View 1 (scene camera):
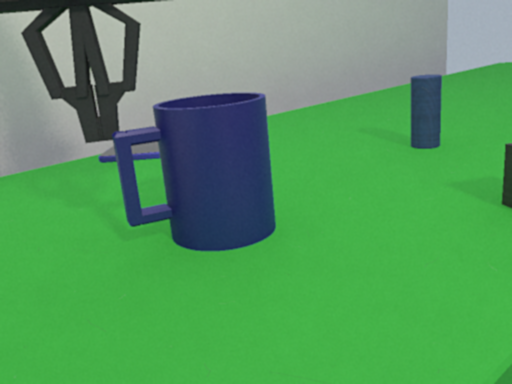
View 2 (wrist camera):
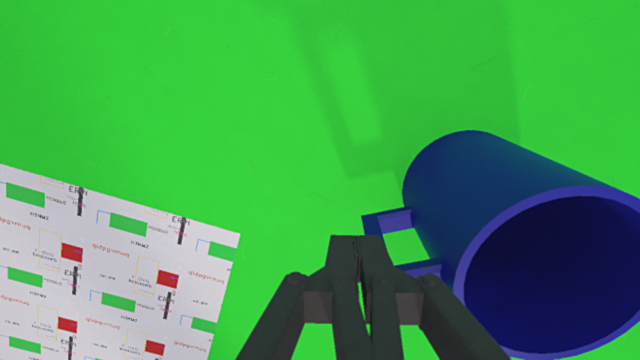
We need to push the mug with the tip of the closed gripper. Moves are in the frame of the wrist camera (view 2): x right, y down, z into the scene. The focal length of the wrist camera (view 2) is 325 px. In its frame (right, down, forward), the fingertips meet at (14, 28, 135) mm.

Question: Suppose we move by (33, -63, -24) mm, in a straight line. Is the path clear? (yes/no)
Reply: yes

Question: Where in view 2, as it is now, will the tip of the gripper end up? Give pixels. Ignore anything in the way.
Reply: (459, 76)

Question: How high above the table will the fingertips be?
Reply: 73 mm

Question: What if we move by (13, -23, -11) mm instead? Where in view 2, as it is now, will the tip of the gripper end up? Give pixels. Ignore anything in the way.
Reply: (393, 194)

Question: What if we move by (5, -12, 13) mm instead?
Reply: (364, 215)
